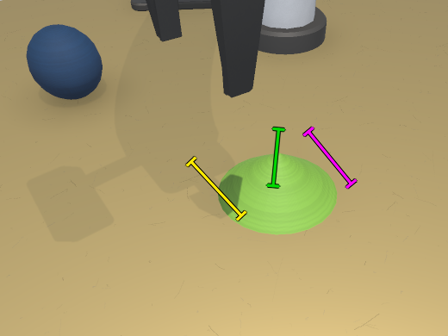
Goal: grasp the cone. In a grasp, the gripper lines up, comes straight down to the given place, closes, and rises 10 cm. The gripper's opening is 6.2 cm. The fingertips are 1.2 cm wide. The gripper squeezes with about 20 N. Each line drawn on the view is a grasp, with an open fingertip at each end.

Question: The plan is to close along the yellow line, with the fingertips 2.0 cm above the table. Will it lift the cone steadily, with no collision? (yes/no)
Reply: no
